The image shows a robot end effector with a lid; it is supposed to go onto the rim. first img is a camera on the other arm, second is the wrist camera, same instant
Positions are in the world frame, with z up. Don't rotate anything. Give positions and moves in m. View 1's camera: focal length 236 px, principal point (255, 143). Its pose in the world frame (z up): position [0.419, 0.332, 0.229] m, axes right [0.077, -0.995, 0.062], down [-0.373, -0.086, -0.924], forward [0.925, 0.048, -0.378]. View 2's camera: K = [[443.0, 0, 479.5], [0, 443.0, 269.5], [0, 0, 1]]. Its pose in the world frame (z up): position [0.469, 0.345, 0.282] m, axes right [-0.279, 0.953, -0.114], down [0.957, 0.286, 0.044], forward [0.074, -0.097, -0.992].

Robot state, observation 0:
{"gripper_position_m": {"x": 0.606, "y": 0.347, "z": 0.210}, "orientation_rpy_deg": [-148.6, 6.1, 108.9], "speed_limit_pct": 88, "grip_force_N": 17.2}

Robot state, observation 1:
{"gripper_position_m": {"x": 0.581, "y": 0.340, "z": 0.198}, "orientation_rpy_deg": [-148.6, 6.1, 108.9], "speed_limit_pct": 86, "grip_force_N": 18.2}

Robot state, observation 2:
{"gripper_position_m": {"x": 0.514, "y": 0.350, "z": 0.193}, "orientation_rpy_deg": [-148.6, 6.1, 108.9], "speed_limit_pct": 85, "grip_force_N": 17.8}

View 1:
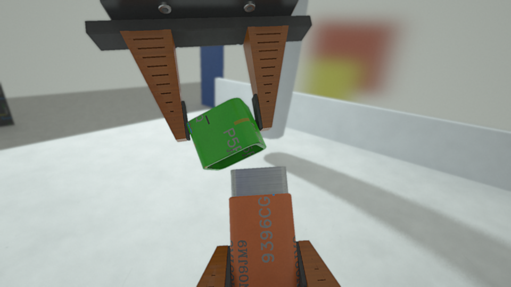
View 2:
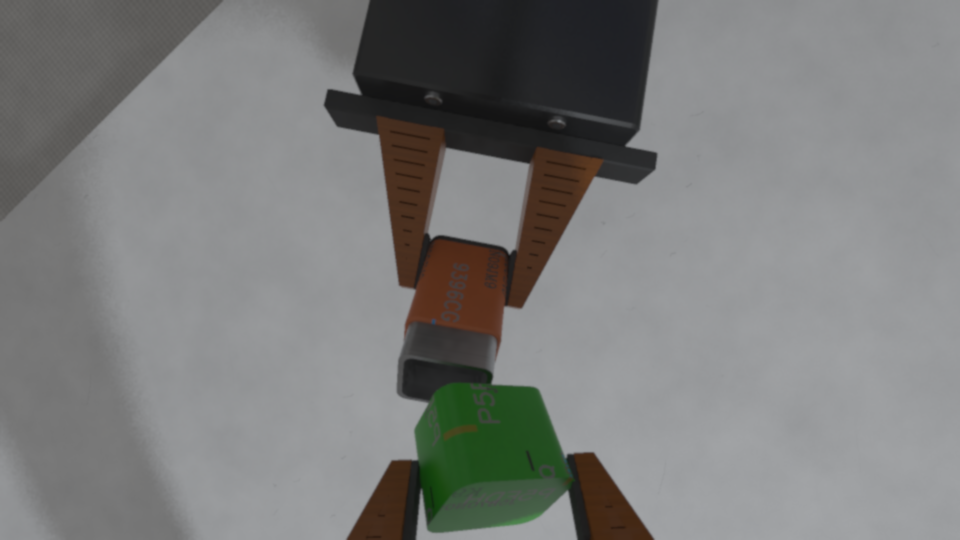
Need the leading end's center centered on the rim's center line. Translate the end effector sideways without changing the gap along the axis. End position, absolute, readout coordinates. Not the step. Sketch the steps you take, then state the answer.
Now at {"x": 0.514, "y": 0.350, "z": 0.193}
Move by {"x": 0.001, "y": -0.009, "z": 0.001}
x: 0.514 + 0.001 = 0.515
y: 0.350 - 0.009 = 0.341
z: 0.193 + 0.001 = 0.194
So: {"x": 0.515, "y": 0.341, "z": 0.194}
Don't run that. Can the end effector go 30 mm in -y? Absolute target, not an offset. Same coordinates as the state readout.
{"x": 0.514, "y": 0.320, "z": 0.193}
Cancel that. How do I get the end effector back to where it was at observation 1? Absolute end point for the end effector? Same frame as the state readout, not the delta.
{"x": 0.581, "y": 0.340, "z": 0.198}
